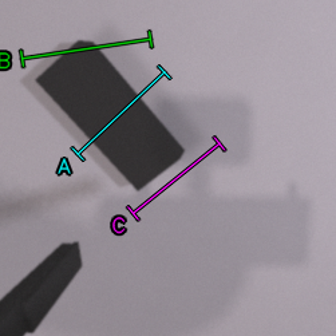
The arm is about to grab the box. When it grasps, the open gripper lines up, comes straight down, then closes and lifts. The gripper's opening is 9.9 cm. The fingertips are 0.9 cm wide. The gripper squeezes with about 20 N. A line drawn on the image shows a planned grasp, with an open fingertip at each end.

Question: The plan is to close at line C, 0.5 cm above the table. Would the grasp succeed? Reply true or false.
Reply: false
